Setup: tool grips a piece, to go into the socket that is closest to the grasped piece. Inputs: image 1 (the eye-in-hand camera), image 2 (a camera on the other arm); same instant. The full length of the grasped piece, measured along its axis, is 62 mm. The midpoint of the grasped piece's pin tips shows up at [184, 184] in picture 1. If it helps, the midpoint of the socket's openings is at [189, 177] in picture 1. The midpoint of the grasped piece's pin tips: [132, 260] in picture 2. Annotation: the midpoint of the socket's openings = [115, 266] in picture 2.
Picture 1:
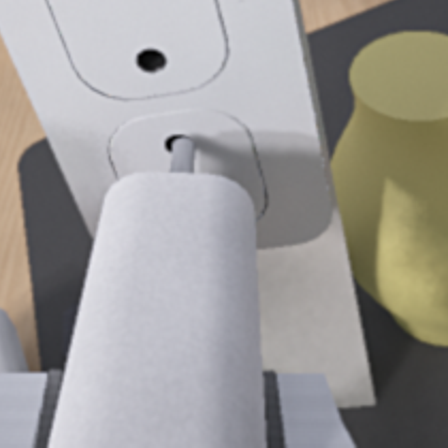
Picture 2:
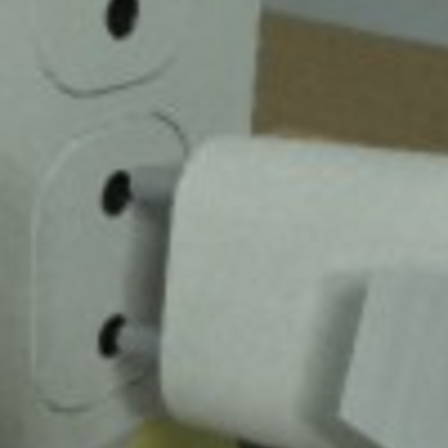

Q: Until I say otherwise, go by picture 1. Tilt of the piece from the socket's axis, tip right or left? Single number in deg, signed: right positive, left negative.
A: 2
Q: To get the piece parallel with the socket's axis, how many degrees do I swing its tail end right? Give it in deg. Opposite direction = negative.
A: 2
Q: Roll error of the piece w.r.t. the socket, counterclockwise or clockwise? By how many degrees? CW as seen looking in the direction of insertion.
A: 13 deg clockwise
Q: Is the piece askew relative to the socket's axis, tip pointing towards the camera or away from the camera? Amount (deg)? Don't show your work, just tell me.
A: 7 deg away
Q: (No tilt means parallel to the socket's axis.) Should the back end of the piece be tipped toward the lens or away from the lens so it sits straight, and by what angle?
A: Away from the lens, 7°
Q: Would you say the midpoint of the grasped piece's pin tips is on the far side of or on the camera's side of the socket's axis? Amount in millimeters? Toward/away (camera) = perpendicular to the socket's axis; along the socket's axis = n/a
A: 1.7 mm to the camera's side
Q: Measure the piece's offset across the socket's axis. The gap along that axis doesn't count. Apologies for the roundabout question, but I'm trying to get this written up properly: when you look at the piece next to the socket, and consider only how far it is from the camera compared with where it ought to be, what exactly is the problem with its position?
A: It's too close to the camera
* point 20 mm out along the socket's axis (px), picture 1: [186, 266]
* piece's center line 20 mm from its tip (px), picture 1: [177, 265]
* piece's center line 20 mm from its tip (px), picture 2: [267, 285]
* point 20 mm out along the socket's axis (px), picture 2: [245, 313]
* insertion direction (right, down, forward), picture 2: [-0.78, -0.31, 0.54]
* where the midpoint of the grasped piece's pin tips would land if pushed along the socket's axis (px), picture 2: [112, 253]
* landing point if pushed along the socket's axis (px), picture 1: [184, 171]
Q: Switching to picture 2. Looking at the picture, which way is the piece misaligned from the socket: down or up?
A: Up
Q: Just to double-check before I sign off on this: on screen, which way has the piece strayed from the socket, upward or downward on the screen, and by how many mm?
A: Upward, 1.4 mm
